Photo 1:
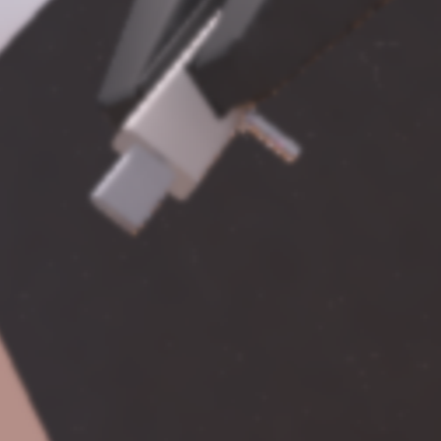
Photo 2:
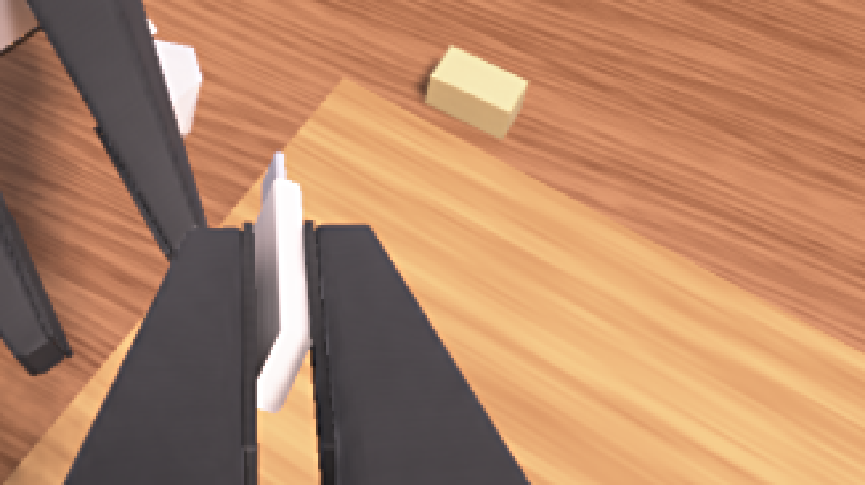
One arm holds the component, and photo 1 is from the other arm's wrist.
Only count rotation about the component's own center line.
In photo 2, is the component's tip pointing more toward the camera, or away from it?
Away
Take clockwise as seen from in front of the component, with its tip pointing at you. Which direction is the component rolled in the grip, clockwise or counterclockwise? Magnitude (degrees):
Counterclockwise, 22.9 degrees
